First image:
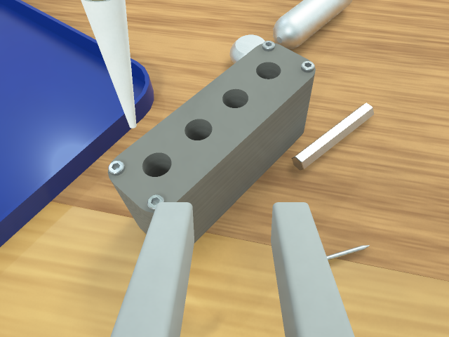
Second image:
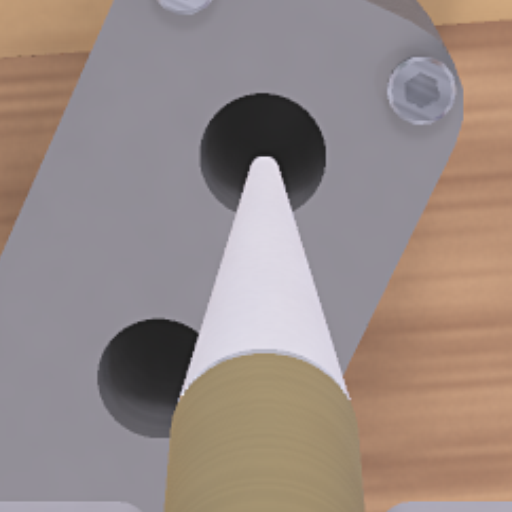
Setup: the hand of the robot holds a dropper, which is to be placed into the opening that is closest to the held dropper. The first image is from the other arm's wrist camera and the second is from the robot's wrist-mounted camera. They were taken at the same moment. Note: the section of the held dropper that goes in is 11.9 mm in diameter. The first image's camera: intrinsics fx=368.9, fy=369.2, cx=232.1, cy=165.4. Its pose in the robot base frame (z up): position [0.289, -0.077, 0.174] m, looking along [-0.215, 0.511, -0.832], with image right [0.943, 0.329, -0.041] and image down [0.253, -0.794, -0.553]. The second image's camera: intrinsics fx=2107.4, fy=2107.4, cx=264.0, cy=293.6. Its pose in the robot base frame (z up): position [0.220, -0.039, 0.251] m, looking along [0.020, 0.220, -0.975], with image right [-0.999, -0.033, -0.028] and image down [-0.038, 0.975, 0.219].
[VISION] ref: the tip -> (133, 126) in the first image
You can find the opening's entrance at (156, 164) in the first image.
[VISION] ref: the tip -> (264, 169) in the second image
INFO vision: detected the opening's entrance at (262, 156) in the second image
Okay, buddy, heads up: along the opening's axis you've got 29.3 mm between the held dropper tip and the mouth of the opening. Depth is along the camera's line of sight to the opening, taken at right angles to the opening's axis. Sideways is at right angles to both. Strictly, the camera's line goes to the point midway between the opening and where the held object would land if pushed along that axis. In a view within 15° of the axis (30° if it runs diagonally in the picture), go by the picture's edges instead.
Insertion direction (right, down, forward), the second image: [0.03, -0.22, 0.98]
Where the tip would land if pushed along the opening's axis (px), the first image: (151, 170)
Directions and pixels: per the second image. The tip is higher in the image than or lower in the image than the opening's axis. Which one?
Higher
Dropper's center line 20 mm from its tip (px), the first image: (121, 76)
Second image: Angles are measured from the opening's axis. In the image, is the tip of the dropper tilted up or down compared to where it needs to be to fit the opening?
up
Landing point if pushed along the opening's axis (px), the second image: (272, 121)
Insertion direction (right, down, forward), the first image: [0.04, 0.55, 0.83]
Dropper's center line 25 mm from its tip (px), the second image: (264, 296)
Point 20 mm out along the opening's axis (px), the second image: (256, 191)
